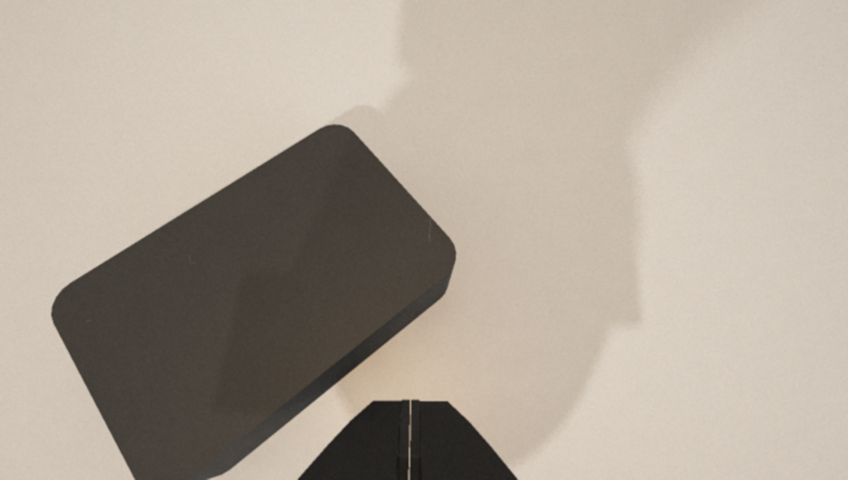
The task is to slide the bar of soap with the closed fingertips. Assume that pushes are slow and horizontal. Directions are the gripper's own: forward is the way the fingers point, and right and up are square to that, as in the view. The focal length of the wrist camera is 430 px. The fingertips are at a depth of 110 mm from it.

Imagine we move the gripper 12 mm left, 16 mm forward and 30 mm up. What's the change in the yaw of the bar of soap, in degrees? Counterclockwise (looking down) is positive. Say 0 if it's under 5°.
21

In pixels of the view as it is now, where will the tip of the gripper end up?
[369, 281]

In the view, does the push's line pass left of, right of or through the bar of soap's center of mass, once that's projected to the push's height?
Right of it

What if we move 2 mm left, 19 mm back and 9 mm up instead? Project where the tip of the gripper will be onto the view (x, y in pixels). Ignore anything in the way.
[402, 415]

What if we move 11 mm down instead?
[409, 448]

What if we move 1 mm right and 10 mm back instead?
[413, 431]

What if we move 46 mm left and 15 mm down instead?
[232, 464]
